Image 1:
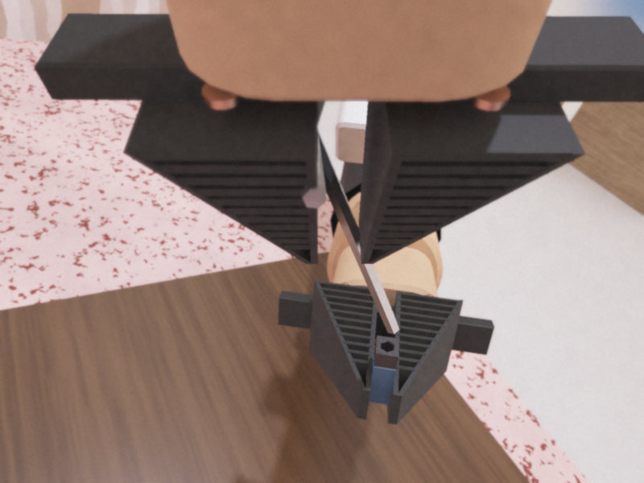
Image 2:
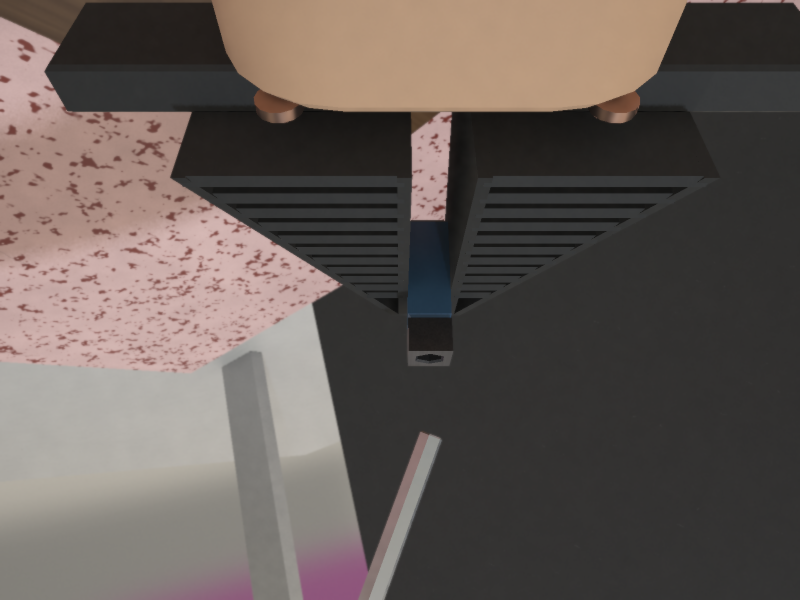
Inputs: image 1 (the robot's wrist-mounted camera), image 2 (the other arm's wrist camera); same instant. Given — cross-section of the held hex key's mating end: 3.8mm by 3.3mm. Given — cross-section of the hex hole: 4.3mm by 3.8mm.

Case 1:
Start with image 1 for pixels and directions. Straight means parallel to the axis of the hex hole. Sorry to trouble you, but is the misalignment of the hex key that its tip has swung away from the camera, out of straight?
Yes
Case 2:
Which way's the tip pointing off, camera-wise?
Away from the camera.
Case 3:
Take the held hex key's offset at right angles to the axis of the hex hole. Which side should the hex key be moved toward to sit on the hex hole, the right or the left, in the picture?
left
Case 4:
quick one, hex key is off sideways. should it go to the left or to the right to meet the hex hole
to the left
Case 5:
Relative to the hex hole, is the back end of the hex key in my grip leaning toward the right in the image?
No
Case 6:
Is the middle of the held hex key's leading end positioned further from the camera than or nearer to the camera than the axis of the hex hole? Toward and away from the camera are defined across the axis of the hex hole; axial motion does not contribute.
Nearer
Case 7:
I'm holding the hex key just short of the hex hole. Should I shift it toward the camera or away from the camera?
I should shift it away from the camera.
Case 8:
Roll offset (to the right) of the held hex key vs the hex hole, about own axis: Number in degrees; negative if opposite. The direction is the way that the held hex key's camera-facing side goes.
12
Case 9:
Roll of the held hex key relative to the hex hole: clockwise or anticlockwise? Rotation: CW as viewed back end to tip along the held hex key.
Anticlockwise
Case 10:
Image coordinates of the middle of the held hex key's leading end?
[393, 329]
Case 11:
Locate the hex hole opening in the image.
[387, 346]
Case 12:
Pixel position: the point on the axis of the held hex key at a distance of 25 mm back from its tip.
[369, 272]
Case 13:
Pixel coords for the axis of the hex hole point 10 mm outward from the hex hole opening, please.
[391, 322]
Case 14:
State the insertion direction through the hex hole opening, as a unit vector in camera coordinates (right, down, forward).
[-0.05, 0.83, 0.56]
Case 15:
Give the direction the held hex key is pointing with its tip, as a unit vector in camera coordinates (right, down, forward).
[0.34, 0.69, 0.63]
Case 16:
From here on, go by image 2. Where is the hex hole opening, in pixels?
[429, 358]
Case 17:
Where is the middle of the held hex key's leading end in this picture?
[431, 434]
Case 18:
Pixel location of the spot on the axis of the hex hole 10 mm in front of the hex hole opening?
[431, 421]
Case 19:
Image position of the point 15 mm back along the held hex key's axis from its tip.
[397, 529]
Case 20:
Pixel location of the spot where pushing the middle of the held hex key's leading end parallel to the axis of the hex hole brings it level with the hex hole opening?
[430, 366]
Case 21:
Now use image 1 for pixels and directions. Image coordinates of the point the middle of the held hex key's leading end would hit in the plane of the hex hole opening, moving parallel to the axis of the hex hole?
[387, 355]
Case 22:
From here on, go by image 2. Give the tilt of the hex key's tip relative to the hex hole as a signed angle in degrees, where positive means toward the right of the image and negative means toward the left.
+22°
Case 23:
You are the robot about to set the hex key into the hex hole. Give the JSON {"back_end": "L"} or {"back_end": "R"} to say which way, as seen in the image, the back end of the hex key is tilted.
{"back_end": "L"}
